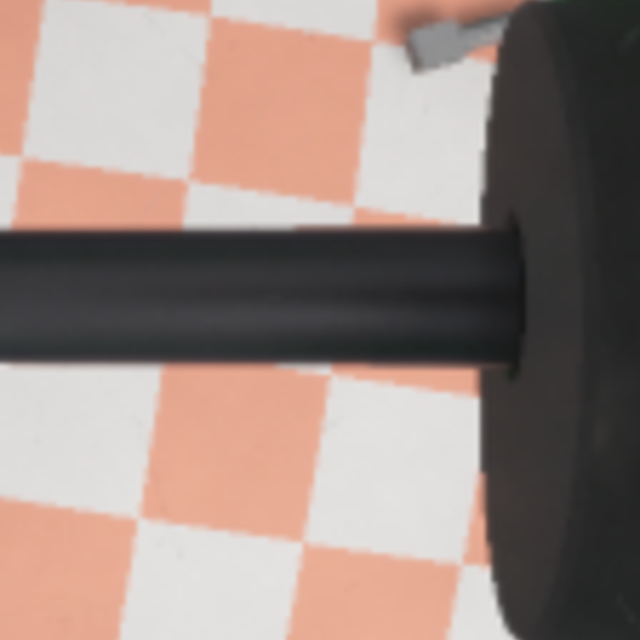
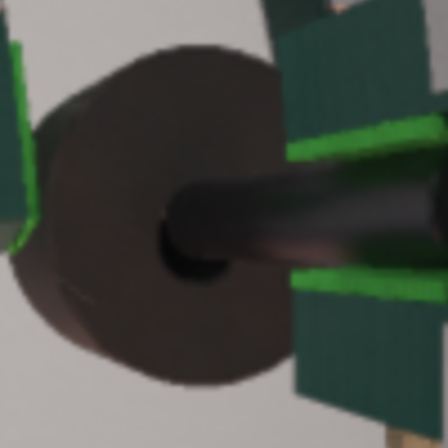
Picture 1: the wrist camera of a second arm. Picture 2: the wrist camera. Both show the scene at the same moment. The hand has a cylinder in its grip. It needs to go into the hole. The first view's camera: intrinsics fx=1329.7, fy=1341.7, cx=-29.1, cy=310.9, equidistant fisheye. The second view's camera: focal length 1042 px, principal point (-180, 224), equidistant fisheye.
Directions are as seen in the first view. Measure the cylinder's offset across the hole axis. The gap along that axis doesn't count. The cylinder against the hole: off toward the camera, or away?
toward the camera
